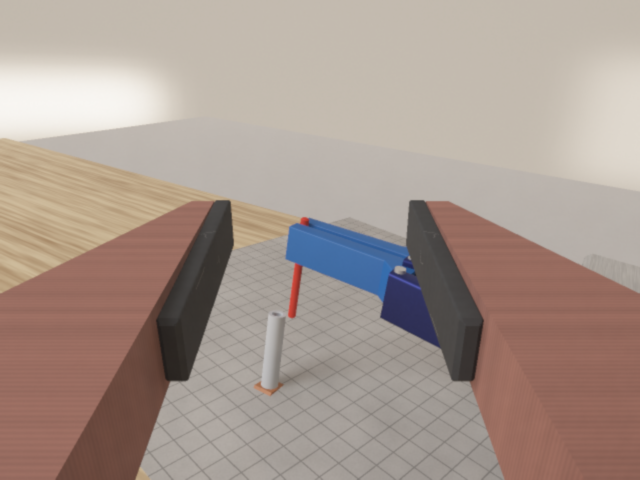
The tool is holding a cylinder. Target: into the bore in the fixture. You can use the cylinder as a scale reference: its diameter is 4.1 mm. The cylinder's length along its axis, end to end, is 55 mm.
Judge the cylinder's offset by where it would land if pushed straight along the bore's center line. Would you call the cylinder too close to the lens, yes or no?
Yes

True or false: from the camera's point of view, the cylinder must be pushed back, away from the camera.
True

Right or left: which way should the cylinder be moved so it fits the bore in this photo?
left

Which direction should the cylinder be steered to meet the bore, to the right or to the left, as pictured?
It should be steered to the left.

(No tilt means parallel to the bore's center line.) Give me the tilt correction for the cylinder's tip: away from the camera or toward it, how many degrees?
Toward the camera, 6°

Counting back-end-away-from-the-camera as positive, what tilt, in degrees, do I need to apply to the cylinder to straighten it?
6 degrees

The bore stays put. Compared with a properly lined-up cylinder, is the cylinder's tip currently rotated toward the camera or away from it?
The tip is rotated 6° away from the camera.
